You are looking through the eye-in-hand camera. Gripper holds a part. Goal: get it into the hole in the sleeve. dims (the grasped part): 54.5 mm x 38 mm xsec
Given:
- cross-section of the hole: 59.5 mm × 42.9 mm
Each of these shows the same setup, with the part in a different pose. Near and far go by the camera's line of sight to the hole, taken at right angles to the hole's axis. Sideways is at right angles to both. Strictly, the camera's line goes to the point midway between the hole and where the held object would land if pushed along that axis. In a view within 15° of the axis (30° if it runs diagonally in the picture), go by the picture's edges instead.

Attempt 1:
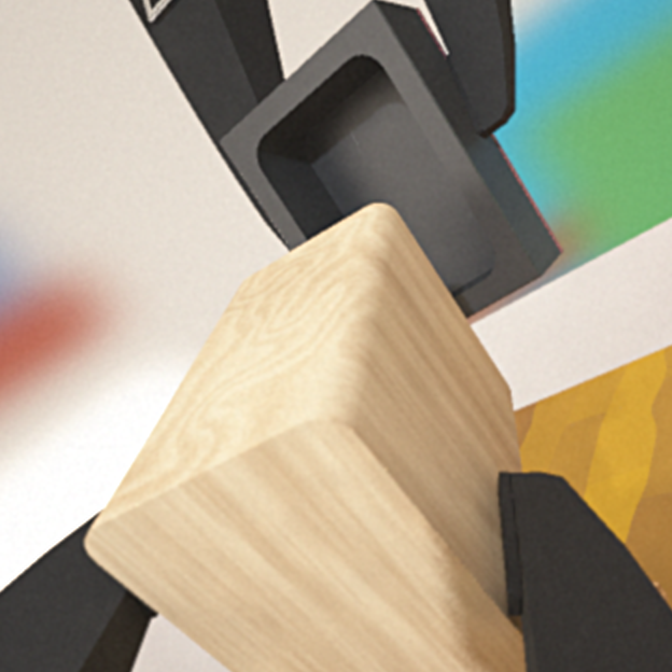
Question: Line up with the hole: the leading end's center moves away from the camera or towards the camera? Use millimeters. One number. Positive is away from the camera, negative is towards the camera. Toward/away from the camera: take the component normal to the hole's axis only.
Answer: +0.4
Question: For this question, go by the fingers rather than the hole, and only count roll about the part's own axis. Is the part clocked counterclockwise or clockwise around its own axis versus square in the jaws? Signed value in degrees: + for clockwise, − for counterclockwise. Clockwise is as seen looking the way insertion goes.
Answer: -30
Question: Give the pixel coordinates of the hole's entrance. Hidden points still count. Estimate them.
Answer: (372, 206)
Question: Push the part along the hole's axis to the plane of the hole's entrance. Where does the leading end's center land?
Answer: (430, 305)
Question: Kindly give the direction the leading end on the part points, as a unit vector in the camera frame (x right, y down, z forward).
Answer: [0.00, -0.53, 0.85]

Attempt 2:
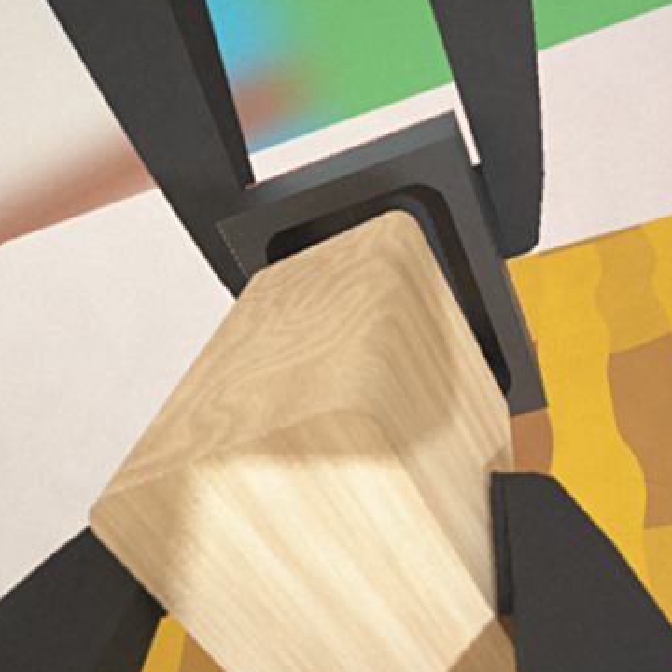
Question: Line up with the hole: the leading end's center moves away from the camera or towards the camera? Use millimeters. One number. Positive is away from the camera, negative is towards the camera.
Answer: +0.7
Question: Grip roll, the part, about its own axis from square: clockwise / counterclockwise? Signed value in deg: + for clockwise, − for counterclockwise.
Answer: -24
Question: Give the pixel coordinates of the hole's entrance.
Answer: (395, 323)
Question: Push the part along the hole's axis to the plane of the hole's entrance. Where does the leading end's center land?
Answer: (390, 319)
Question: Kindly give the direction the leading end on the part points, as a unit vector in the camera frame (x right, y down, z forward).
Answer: [0.02, -0.50, 0.87]

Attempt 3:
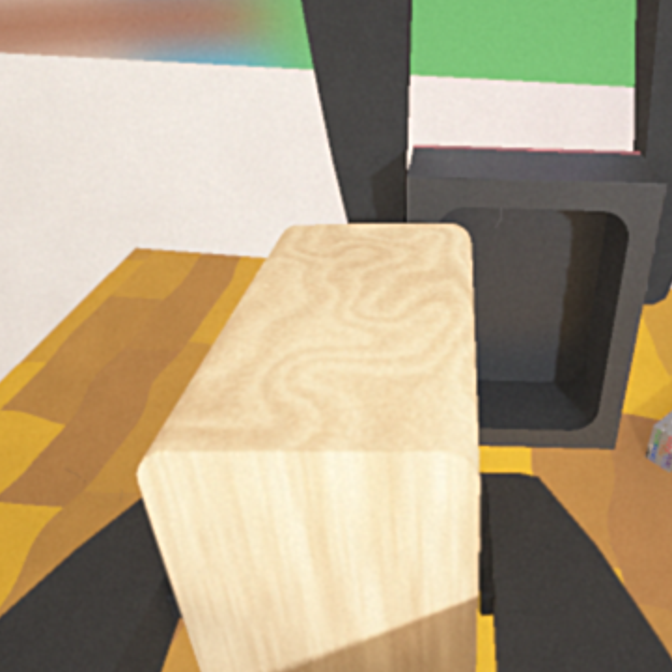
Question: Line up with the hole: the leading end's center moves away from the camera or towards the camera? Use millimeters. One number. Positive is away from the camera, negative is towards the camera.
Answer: +5.2
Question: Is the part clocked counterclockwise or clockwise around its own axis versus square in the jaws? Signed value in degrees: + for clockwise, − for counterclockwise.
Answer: 0
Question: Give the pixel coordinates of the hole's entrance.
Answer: (523, 329)
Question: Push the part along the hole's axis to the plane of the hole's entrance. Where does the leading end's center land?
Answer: (388, 311)
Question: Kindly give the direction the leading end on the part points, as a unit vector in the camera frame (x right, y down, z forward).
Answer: [0.01, -0.53, 0.85]

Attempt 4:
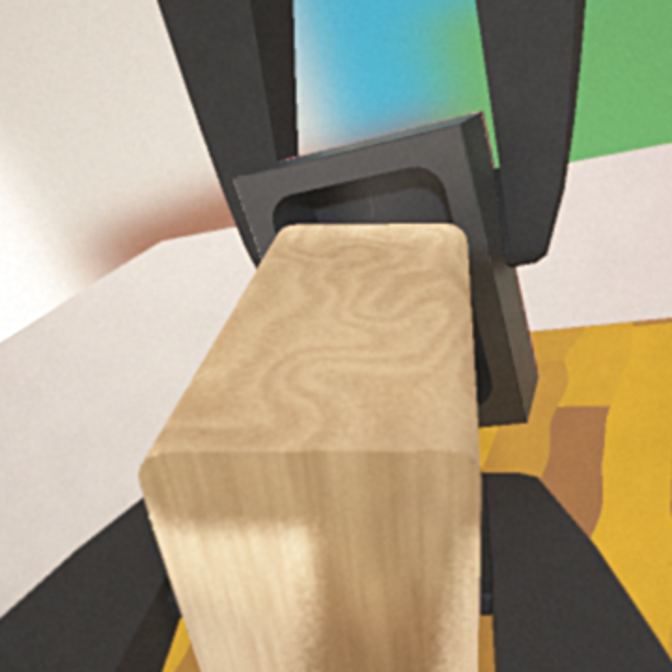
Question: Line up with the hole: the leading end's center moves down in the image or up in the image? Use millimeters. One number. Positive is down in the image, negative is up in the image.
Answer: -2.3
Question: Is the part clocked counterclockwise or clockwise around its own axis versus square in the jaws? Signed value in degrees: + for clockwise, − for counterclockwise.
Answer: 0
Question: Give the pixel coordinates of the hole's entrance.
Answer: (384, 305)
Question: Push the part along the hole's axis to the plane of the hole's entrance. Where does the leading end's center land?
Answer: (402, 315)
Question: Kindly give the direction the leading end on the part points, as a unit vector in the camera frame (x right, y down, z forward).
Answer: [0.00, -0.53, 0.85]

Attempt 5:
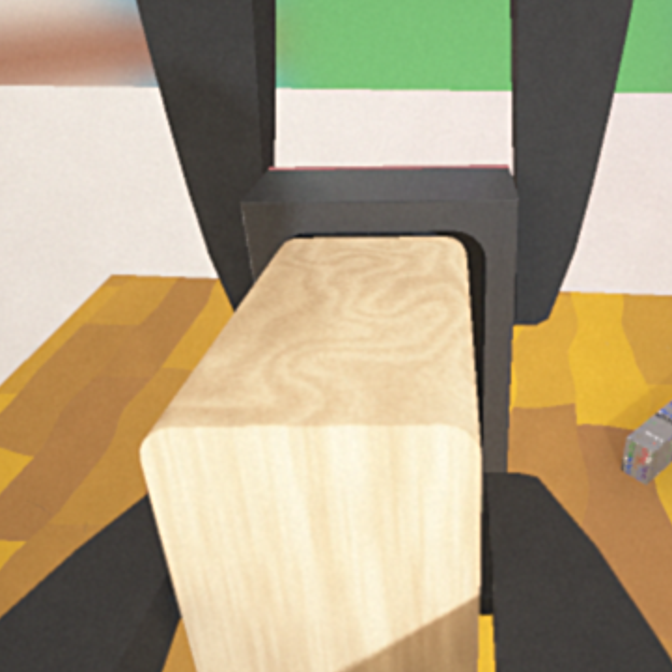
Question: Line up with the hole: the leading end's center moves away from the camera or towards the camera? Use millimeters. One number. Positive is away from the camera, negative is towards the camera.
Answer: +1.8
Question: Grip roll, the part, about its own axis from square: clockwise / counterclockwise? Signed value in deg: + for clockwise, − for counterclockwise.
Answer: 0
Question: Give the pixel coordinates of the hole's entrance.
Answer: (389, 358)
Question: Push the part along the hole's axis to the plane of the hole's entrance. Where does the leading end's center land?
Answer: (380, 349)
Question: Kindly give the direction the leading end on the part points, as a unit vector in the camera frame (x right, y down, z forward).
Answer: [0.00, -0.46, 0.89]

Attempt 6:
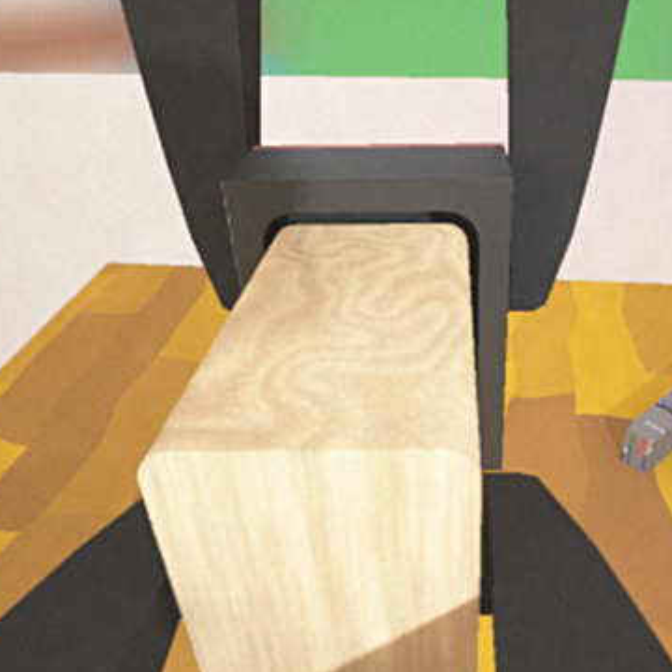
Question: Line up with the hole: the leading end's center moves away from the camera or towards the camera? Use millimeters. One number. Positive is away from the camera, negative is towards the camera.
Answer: 0.0
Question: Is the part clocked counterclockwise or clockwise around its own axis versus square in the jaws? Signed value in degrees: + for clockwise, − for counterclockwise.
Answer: 0
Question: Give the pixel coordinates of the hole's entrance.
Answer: (378, 345)
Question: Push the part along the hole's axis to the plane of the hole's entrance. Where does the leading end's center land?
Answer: (378, 345)
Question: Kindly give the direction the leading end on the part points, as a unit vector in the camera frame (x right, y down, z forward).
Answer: [0.00, -0.53, 0.85]

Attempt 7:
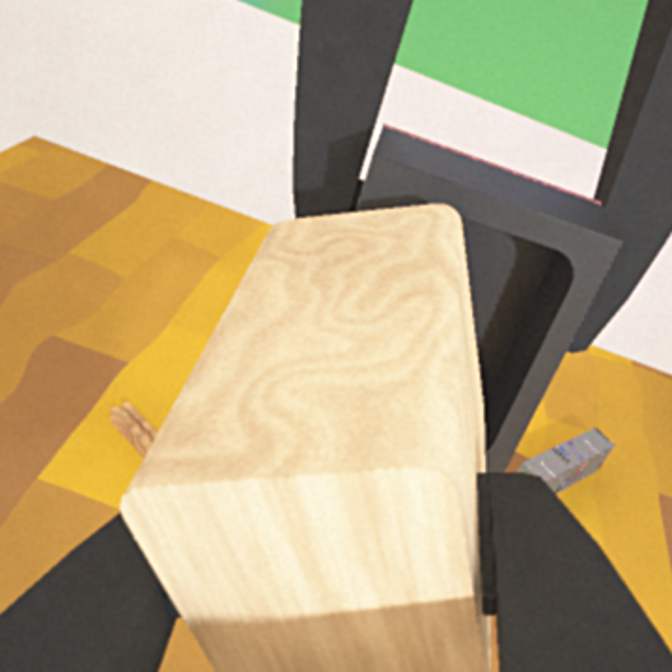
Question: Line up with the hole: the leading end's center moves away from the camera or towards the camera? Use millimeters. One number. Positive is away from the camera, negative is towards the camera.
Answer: +6.8
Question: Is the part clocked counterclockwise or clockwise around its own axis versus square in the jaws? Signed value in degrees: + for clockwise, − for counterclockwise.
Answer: -6
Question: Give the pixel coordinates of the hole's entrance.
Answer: (444, 343)
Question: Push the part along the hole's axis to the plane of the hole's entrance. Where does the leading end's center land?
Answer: (388, 312)
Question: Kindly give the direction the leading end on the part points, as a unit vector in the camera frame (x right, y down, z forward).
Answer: [0.02, -0.59, 0.81]

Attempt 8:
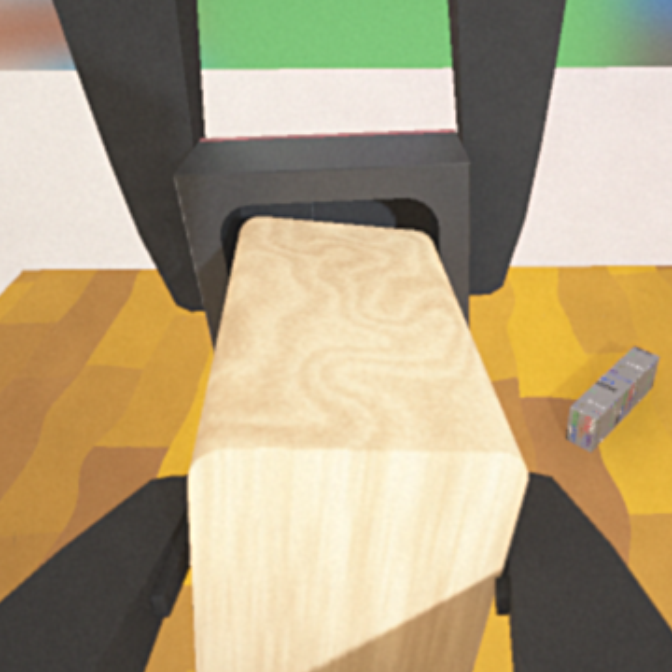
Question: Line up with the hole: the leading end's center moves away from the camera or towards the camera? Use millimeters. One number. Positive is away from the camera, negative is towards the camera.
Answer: -1.7
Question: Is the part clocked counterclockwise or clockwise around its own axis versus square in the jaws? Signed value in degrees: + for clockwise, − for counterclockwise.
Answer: +10
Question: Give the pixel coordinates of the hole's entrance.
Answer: (342, 335)
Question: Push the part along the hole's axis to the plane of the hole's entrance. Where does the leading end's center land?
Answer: (331, 341)
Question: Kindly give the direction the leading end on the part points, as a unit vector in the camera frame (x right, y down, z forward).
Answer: [-0.18, -0.53, 0.83]
